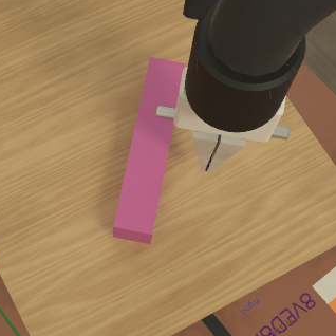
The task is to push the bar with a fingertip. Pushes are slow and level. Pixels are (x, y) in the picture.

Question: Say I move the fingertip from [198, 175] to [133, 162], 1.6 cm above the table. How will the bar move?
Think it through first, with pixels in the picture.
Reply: In the picture, it goes mostly left.
The center of mass is at [150, 147].
The push's line passes below the center of mass.
Pushing left, below the center of mass, turns it clockwise.
Answer: It slides, and turns clockwise by about 20° (seen from above).
